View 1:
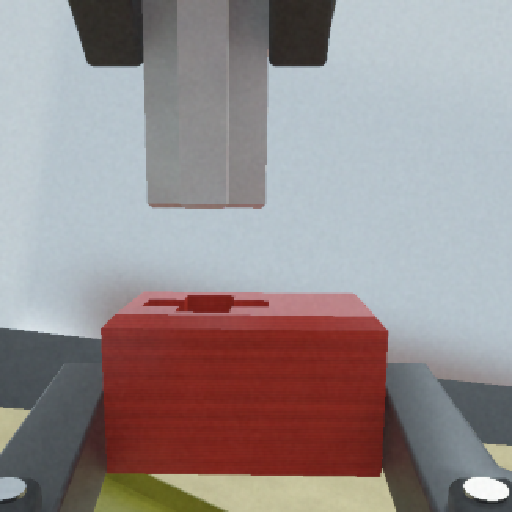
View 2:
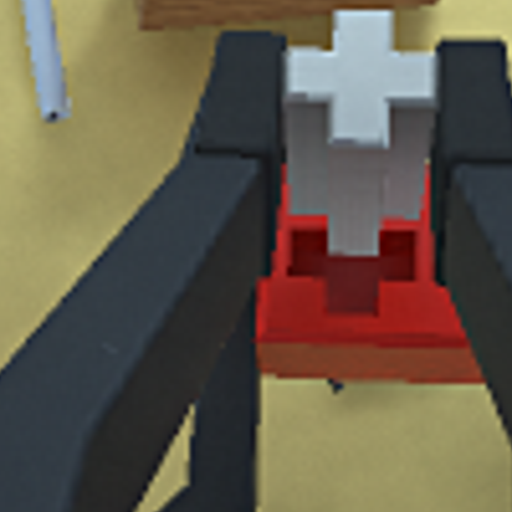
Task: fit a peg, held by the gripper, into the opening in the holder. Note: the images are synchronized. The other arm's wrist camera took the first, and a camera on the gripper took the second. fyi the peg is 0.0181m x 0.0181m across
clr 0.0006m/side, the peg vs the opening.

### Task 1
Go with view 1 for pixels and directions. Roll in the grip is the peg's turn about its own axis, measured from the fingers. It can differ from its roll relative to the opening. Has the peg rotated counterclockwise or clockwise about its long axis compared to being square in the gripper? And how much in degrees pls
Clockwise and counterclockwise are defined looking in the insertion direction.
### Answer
0.0 deg

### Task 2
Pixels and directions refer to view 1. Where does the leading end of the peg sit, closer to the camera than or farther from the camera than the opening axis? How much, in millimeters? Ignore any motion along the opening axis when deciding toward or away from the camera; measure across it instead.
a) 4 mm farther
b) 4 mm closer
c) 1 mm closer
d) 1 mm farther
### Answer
a

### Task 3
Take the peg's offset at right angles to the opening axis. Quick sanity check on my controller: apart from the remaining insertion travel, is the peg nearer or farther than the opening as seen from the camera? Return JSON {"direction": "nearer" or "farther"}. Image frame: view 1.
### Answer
{"direction": "farther"}
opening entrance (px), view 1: (207, 303)
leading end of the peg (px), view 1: (208, 207)
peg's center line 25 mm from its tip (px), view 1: (207, 34)
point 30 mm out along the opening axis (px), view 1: (205, 98)
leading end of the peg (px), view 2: (355, 196)
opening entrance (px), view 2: (353, 254)
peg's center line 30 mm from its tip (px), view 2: (359, 107)
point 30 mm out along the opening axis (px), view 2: (356, 179)
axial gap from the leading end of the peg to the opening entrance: 14 mm
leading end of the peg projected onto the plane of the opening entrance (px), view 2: (354, 231)
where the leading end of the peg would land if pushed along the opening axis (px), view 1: (208, 300)

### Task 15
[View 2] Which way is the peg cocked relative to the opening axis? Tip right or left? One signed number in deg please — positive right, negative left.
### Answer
-0.1
